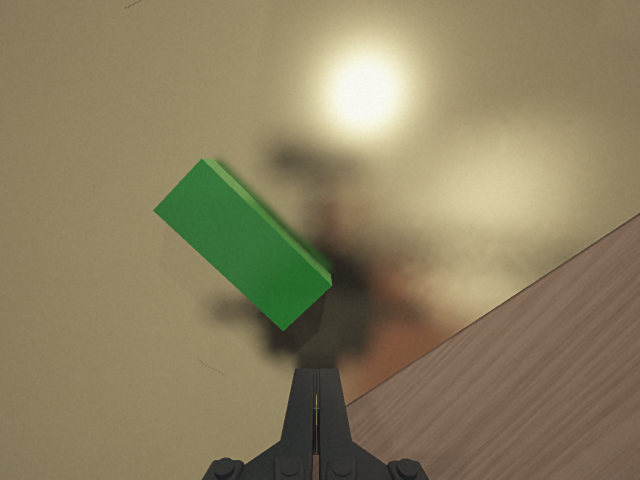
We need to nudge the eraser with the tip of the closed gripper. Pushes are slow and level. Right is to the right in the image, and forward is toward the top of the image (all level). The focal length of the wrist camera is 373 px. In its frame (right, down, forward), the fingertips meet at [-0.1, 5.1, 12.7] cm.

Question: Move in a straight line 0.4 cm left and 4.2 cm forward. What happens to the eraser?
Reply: It slides, and turns counterclockwise by about 20° (seen from above).

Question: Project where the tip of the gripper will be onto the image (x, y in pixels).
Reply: [304, 271]

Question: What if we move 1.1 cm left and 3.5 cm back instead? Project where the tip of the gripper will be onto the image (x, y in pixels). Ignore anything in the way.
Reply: [286, 477]
